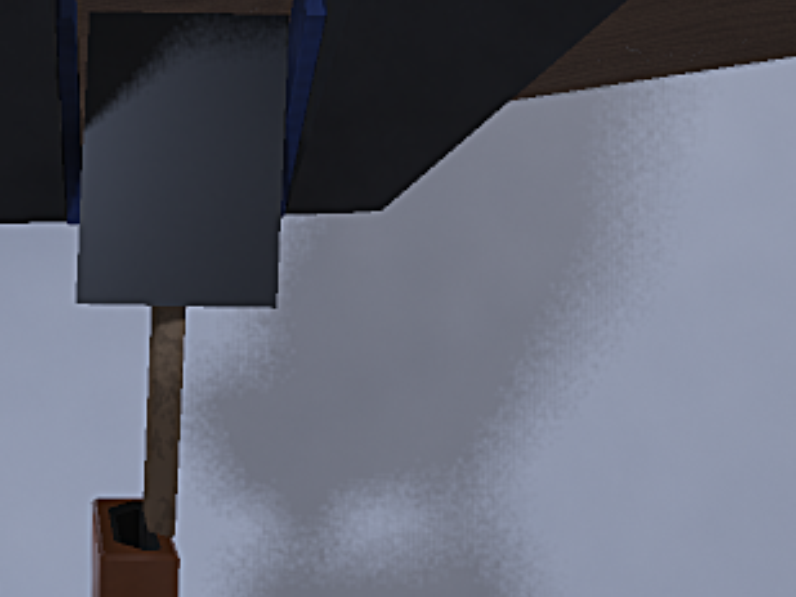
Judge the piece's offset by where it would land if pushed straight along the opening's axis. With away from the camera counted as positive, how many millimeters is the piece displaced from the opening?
-1.5 mm
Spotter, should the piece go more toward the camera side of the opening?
No
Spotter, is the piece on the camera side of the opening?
Yes
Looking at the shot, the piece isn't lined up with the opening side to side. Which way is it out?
Right
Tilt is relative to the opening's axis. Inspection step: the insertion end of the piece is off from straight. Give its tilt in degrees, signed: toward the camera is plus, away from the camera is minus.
5°
